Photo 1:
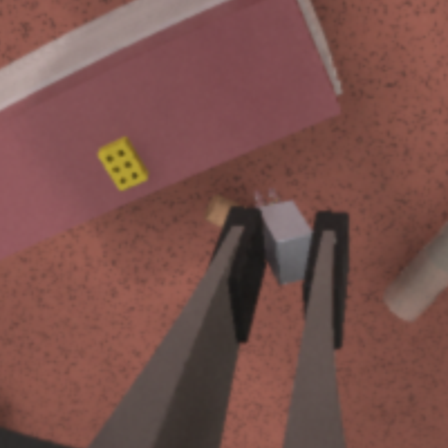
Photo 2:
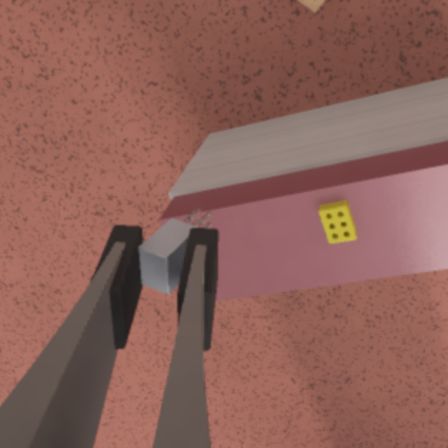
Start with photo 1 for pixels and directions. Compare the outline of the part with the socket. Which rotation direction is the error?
Clockwise
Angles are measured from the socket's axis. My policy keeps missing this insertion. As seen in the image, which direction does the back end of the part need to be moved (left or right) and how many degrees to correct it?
Left, 14 degrees
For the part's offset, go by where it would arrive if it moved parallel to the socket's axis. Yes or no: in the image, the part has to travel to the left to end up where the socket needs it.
Yes
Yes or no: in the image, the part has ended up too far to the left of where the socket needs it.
No
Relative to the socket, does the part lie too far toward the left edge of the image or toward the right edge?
It lies too far toward the right edge.
